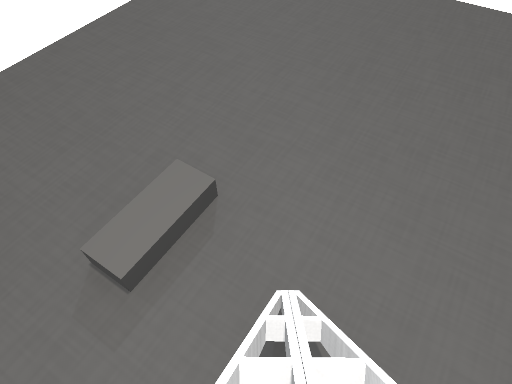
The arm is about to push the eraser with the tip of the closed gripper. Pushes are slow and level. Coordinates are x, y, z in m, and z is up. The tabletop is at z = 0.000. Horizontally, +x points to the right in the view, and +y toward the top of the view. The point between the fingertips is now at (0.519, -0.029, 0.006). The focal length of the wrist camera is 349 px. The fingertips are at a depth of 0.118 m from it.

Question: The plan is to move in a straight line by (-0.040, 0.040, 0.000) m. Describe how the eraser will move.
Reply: It slides, and turns counterclockwise by about 20° (seen from above).

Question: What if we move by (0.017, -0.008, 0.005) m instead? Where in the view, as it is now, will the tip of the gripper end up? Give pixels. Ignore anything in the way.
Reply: (345, 315)

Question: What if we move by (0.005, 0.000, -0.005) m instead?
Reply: (299, 301)
